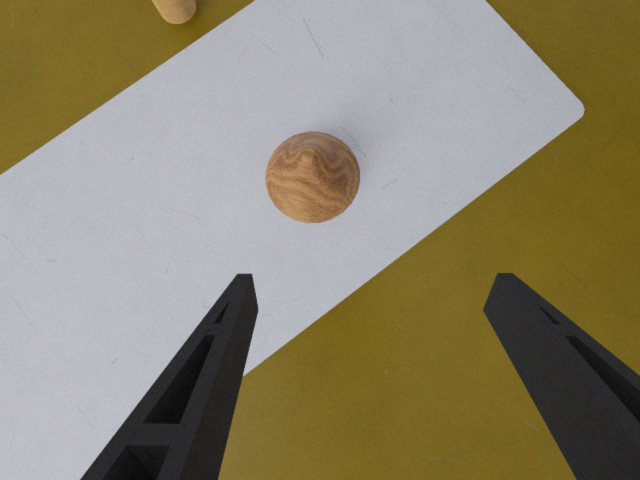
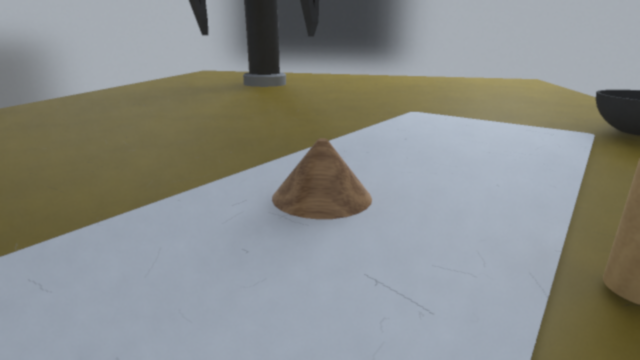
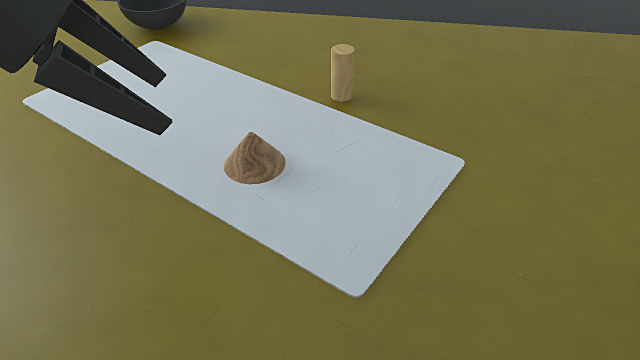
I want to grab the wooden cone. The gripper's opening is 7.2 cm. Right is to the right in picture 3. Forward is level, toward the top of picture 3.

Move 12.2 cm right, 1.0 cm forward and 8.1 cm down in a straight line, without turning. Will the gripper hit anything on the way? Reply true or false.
false
